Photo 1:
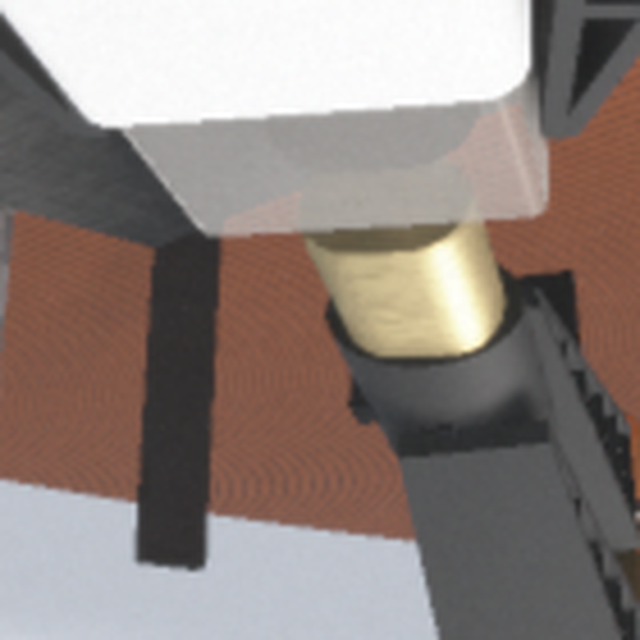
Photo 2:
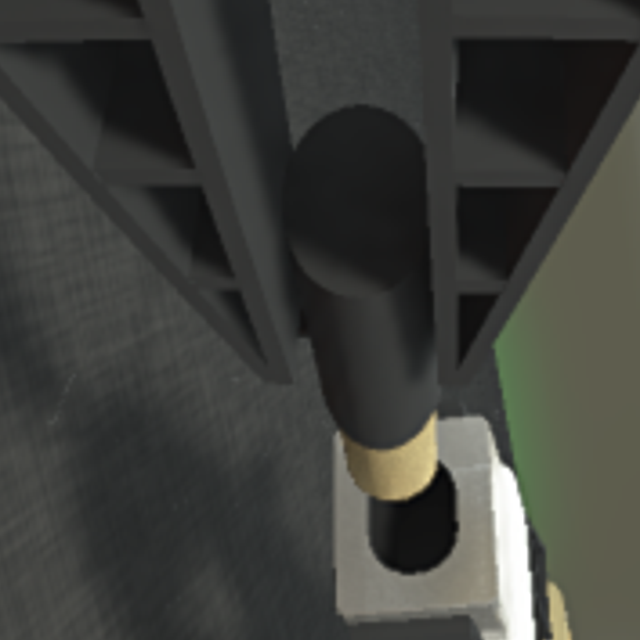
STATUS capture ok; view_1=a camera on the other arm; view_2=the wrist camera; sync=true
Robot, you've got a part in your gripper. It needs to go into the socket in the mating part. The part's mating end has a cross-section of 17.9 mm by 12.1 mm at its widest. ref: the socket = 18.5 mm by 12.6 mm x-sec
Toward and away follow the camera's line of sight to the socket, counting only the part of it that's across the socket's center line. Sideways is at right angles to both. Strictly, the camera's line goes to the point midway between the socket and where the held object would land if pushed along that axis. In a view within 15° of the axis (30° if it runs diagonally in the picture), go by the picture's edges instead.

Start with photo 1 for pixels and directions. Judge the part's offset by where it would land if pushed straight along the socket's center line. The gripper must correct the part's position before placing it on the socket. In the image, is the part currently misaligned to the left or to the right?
To the left
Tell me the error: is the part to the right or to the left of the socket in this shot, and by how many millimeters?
To the left, 3 millimeters
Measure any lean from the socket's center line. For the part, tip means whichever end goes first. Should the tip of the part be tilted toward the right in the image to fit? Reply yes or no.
no
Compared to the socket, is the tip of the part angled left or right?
Right.
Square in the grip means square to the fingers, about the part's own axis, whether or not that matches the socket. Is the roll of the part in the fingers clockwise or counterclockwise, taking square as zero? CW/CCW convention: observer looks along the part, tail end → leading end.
Counterclockwise
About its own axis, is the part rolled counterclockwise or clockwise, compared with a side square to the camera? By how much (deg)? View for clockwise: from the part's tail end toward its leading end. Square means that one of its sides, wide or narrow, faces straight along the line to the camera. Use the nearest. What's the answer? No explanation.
Counterclockwise, 21 degrees
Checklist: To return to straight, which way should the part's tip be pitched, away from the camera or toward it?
The tip should be pitched 7° toward the camera.
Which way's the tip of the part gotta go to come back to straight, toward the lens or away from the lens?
Toward
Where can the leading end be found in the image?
[382, 201]
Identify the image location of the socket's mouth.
[372, 99]
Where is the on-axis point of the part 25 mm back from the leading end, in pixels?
[427, 316]
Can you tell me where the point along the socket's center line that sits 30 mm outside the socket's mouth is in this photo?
[433, 230]
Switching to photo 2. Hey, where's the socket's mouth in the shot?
[412, 512]
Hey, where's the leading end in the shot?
[391, 440]
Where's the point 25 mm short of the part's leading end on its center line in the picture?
[379, 355]
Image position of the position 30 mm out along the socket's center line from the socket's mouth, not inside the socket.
[372, 434]
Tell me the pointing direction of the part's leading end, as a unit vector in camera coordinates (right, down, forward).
[-0.01, 0.51, 0.86]
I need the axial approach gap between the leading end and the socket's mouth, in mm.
20 mm
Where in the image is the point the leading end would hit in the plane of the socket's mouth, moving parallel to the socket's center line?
[416, 492]
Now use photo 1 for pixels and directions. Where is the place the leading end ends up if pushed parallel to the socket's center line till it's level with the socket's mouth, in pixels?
[335, 109]
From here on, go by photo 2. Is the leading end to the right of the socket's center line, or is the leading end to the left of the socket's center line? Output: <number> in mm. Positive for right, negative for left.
2
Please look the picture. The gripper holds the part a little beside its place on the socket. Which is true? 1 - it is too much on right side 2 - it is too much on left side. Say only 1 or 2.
1
